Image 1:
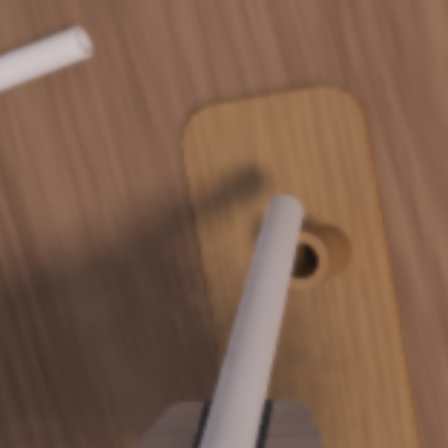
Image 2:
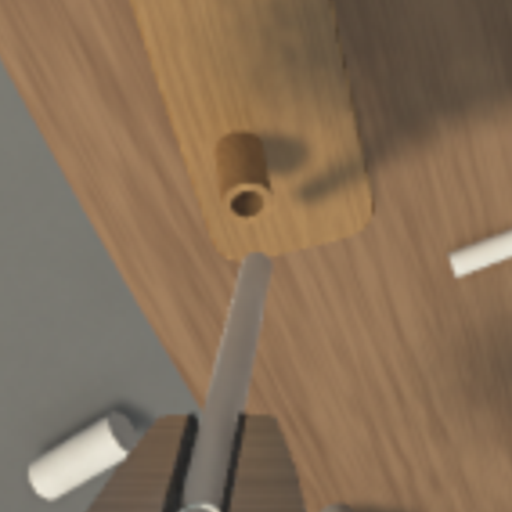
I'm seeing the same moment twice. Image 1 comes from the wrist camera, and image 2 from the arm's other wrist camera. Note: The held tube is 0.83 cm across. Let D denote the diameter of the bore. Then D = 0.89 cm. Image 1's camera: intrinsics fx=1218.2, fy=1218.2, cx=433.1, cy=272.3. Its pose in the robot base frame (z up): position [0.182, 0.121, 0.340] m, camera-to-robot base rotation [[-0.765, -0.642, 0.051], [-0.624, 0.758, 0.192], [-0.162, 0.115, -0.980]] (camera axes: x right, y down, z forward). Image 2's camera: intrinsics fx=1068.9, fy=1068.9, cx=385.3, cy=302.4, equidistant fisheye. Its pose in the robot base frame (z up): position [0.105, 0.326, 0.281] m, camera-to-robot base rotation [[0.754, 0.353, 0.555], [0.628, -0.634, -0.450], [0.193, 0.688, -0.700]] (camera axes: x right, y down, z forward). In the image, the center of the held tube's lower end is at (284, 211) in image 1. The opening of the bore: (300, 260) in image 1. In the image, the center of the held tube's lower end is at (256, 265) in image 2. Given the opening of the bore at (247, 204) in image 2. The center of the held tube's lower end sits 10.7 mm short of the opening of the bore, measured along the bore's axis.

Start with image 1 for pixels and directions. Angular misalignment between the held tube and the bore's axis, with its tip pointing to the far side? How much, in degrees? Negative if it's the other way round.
4
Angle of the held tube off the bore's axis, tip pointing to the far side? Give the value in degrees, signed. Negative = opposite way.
4
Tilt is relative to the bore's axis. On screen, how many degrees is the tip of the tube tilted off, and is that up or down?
21°, up
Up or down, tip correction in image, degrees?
Down 21°
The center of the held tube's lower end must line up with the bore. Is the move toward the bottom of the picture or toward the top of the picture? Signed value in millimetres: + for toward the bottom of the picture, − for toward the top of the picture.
11.9
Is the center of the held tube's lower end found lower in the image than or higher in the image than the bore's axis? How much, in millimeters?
11.9 mm higher
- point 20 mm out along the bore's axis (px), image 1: (276, 270)
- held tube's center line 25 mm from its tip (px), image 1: (273, 257)
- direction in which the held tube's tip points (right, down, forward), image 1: [-0.02, -0.43, 0.90]
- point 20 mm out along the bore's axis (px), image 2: (255, 254)
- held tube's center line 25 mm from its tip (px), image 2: (247, 307)
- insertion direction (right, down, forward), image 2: [-0.19, -0.69, 0.70]
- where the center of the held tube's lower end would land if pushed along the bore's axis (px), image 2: (252, 239)
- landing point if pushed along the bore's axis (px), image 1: (297, 208)
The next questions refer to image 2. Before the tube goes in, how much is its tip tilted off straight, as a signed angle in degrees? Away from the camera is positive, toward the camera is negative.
+20°
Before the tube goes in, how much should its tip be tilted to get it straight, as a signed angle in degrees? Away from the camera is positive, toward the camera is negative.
-20°
